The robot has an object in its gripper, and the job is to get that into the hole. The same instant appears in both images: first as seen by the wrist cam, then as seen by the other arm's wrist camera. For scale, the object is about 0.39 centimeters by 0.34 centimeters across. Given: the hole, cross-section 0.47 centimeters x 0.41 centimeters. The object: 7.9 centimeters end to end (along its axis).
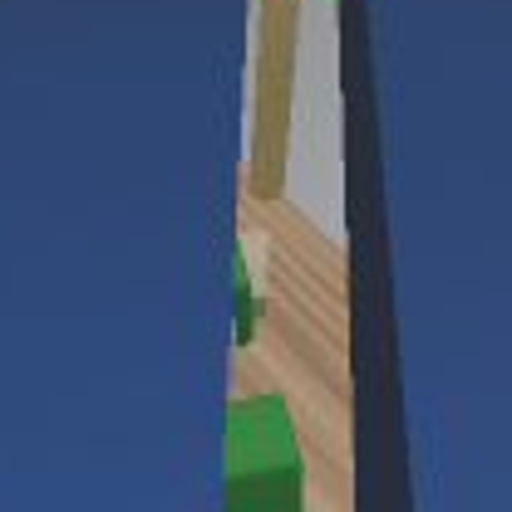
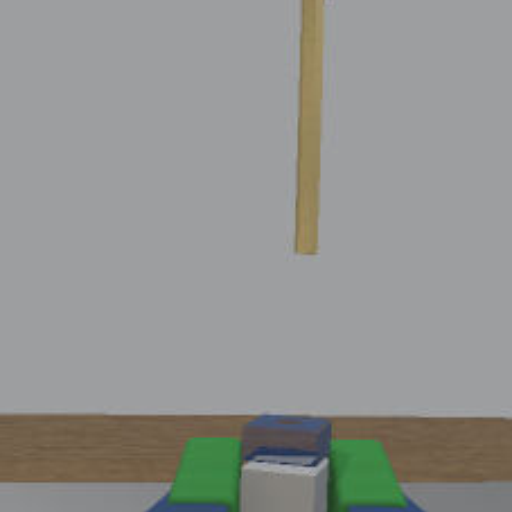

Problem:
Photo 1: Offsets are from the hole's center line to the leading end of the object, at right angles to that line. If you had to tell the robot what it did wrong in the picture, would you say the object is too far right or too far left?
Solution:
I'd say it's too far right.
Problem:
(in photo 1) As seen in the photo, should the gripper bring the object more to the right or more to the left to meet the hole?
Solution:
It should bring it more to the left.
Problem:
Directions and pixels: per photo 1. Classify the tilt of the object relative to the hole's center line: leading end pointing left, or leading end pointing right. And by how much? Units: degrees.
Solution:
0 degrees
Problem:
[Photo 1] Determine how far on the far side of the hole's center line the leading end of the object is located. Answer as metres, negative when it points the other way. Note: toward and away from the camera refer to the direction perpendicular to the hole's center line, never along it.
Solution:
-0.0002
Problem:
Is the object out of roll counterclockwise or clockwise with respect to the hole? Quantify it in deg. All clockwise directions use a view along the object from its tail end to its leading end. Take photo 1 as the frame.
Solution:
Unclear from this view: probably between 27 degrees clockwise and 5 degrees counterclockwise. I'd look again from closer, or from another side.
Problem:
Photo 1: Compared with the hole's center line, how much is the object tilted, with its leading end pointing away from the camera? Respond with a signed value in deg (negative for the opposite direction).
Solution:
0
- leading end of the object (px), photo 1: x=266, y=188
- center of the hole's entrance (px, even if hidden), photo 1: x=184, y=328
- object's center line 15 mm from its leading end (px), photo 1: x=273, y=93
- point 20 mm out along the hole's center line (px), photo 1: x=187, y=224
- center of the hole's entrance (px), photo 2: x=288, y=422
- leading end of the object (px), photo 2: x=305, y=254
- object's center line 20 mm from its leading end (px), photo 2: x=309, y=135
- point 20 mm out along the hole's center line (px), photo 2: x=292, y=298
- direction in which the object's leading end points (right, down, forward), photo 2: [-0.03, 0.98, 0.22]
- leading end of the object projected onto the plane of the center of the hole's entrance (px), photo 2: x=299, y=414
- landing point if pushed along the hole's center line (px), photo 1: x=255, y=333
